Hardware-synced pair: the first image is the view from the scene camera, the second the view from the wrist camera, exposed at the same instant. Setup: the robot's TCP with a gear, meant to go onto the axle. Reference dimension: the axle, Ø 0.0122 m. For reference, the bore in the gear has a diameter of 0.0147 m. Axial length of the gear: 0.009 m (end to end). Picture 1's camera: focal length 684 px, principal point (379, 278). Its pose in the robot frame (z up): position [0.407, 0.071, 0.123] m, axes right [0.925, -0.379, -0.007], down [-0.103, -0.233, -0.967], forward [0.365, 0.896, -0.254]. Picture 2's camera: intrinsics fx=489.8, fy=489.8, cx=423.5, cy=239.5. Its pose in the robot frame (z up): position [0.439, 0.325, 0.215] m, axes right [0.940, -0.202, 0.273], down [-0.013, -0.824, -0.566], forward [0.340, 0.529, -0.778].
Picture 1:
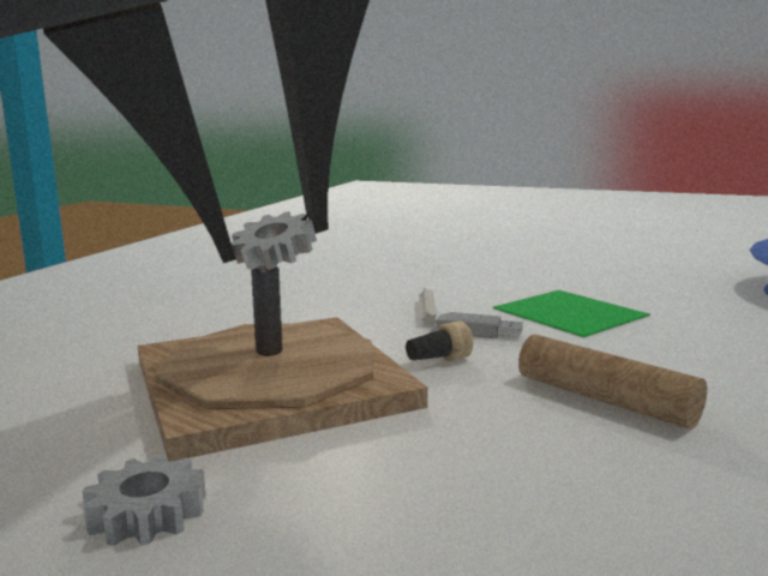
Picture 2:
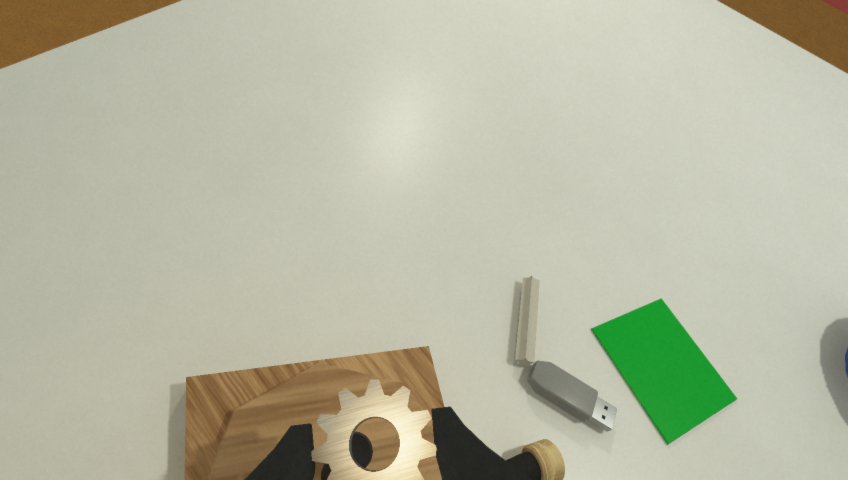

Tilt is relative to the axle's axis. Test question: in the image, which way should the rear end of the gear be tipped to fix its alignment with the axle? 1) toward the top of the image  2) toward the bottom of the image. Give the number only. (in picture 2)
1

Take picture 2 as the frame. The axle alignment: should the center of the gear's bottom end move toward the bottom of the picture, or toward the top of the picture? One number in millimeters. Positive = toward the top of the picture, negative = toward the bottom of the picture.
-0.7

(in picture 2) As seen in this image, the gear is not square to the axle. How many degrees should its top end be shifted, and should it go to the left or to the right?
12 degrees, to the right

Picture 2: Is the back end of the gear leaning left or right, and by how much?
Left, 12°
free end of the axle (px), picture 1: (264, 266)
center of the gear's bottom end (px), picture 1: (276, 248)
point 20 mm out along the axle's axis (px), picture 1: (262, 220)
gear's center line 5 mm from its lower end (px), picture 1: (273, 238)
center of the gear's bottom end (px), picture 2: (375, 443)
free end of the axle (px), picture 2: (354, 450)
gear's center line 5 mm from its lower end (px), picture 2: (375, 443)
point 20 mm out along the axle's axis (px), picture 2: (365, 434)
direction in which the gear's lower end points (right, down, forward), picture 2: [-0.05, 0.38, 0.92]
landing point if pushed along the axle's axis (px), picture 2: (371, 449)
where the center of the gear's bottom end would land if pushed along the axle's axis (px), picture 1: (277, 265)
